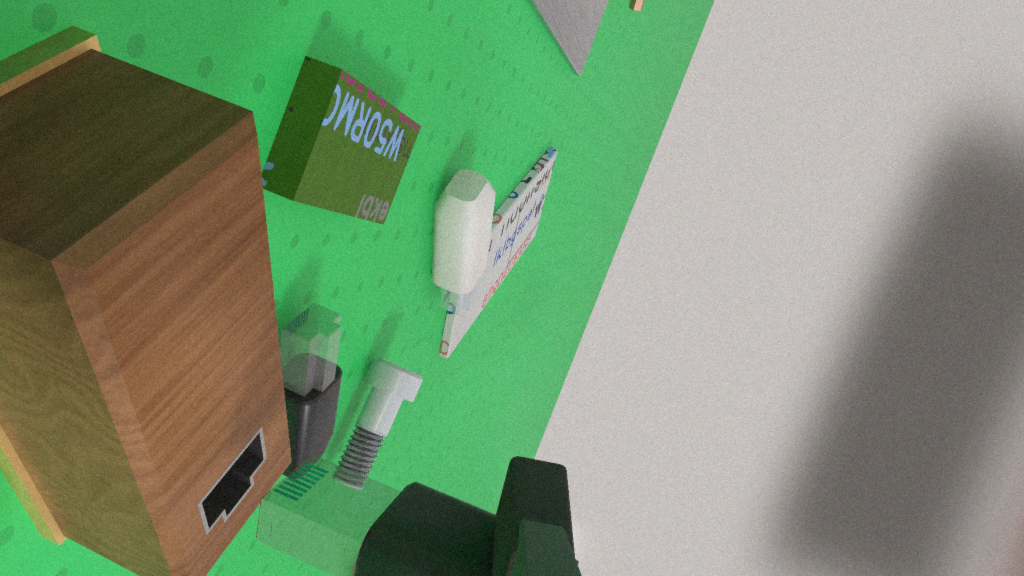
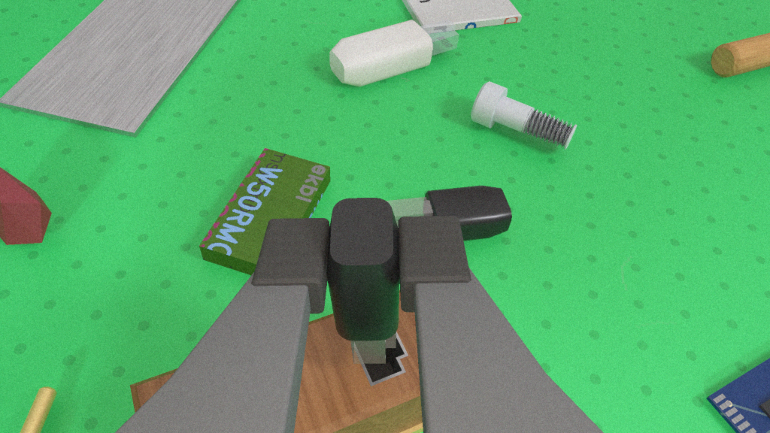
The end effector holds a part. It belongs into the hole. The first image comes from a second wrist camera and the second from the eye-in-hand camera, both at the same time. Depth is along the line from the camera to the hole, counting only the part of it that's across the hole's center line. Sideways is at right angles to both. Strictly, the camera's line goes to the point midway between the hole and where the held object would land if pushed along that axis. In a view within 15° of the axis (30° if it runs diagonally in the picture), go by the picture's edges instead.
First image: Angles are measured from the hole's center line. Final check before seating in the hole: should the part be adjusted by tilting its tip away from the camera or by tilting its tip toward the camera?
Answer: It should be adjusted by tilting its tip 5° toward the camera.
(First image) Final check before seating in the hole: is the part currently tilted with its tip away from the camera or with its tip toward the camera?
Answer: It is tilted with its tip 5° away from the camera.
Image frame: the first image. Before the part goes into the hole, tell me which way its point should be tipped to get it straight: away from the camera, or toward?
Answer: Toward
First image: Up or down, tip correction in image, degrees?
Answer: Up 2°
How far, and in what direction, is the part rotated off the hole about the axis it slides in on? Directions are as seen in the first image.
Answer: 23 degrees clockwise
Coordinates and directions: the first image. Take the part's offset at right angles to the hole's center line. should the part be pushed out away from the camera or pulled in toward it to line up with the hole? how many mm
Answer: pushed out away from the camera, 1.6 mm
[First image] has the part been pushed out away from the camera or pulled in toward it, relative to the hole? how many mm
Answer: pulled in toward the camera, 1.6 mm
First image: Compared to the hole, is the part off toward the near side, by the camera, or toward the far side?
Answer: Toward the near side, 1.6 mm.
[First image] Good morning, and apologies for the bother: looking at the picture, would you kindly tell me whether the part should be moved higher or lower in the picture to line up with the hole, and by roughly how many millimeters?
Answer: Lower, by 1.0 mm
